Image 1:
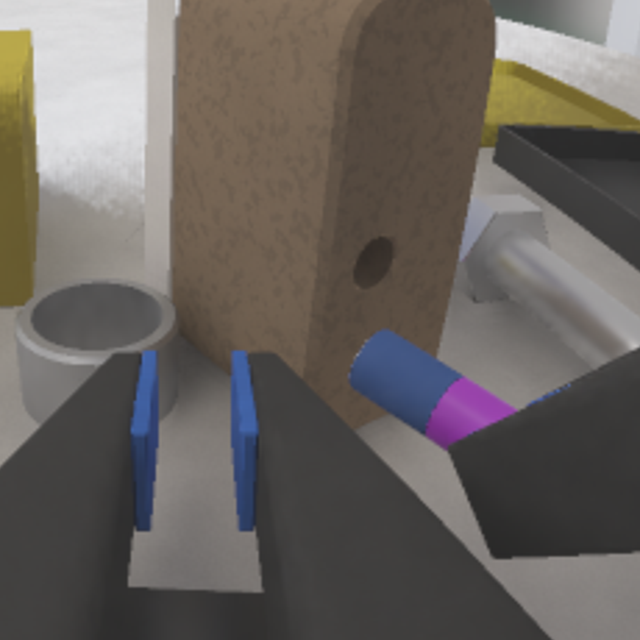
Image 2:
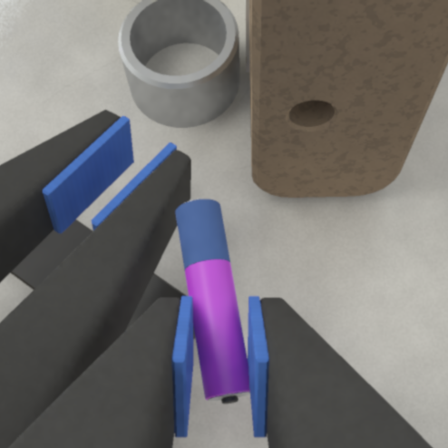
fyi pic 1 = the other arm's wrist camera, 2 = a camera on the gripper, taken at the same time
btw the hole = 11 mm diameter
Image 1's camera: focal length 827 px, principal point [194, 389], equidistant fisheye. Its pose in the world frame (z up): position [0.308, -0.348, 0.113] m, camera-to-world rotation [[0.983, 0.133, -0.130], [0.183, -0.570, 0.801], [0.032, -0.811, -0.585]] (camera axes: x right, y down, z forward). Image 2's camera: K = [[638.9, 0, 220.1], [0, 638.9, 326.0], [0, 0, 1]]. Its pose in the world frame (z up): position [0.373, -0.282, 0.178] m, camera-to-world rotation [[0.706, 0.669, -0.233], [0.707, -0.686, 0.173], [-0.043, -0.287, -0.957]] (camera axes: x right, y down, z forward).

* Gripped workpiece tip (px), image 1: [369, 358]
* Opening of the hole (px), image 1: [376, 264]
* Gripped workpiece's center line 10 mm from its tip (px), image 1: [422, 392]
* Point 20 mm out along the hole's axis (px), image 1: [455, 311]
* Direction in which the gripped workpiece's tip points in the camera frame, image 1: [-0.68, -0.51, 0.52]
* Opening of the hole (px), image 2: [311, 116]
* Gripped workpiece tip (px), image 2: [197, 207]
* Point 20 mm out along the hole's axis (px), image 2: [315, 190]
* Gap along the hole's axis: 25 mm
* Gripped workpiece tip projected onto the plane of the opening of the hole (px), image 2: [198, 113]
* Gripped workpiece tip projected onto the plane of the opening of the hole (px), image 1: [267, 288]
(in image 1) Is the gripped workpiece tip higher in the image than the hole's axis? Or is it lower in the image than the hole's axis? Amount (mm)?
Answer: Lower, 14 mm
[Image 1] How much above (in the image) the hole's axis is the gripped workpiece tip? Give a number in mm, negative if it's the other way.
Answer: -14
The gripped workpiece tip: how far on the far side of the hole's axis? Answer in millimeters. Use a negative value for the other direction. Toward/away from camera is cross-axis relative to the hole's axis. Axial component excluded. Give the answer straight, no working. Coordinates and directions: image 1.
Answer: -23
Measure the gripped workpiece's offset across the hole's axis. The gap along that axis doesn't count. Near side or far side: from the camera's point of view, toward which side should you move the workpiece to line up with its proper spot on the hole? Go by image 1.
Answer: Far side
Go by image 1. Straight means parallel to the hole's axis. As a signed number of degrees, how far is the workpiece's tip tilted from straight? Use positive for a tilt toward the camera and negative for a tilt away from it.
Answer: +10°
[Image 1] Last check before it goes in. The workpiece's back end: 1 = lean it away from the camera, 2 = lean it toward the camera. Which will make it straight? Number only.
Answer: 2
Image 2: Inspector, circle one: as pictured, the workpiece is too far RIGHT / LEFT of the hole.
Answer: Left
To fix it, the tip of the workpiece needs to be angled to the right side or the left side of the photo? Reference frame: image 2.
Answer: It needs to be angled to the right side.
